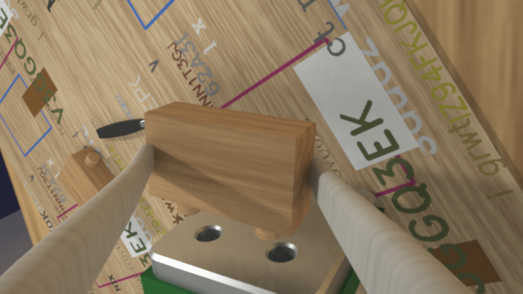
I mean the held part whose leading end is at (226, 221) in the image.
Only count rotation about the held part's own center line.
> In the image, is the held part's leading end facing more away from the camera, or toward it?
Away
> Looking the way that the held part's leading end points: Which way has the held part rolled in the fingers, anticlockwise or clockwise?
Clockwise
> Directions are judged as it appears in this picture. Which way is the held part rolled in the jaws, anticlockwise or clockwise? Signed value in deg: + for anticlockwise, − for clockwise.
-30
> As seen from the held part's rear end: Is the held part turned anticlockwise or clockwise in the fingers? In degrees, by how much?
Clockwise, 30 deg
